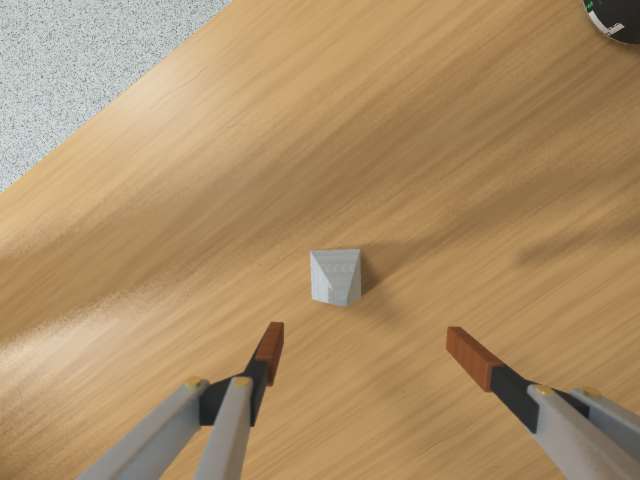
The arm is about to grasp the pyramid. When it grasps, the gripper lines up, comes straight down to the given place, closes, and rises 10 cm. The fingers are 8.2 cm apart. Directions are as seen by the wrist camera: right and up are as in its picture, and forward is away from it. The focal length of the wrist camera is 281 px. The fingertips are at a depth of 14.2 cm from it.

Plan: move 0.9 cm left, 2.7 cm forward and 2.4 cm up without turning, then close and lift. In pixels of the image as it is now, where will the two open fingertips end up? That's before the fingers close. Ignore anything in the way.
[274, 278] and [411, 281]

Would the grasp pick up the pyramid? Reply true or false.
true

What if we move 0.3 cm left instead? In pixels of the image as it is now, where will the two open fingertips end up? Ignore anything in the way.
[277, 333] and [439, 337]

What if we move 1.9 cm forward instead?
[288, 322] and [431, 326]

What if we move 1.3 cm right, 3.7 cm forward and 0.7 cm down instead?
[311, 325] and [440, 329]

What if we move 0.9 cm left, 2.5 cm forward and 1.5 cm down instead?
[274, 345] and [412, 349]

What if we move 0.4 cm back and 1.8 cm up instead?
[283, 299] and [449, 304]

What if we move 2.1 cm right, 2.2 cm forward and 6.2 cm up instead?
[325, 215] and [465, 219]
